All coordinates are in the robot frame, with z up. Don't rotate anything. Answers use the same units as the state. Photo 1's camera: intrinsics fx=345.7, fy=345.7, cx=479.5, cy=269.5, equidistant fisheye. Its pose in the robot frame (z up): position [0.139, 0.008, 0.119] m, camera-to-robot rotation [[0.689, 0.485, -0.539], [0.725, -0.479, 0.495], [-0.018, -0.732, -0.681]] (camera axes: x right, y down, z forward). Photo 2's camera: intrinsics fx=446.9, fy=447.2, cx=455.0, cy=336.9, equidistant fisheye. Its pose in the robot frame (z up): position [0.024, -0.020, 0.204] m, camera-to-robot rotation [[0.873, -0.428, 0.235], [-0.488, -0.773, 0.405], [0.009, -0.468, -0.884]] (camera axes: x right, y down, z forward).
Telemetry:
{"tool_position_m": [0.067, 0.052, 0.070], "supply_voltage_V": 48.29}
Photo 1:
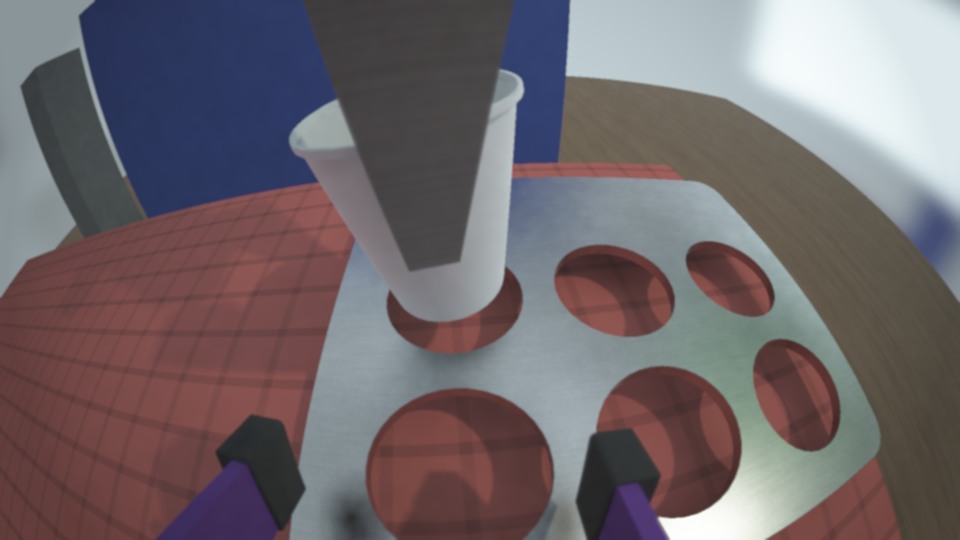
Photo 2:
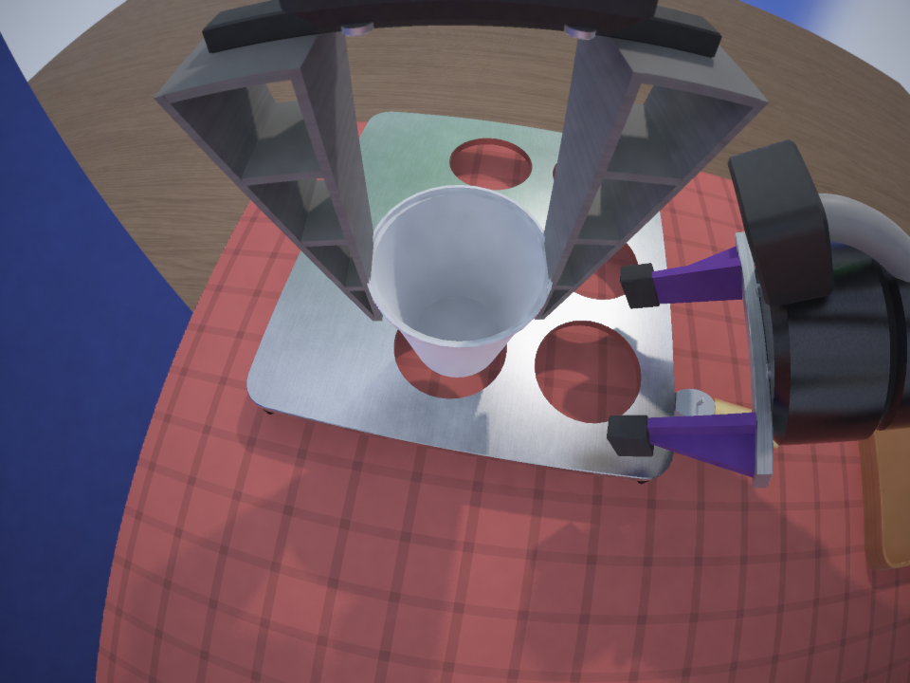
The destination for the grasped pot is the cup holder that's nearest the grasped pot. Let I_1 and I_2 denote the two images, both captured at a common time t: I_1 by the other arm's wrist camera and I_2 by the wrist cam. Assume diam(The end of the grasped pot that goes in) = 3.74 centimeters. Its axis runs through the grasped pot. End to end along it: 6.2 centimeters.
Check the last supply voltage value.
48.29 V

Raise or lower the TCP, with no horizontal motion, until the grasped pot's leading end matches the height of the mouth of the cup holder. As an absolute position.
[0.067, 0.052, 0.058]
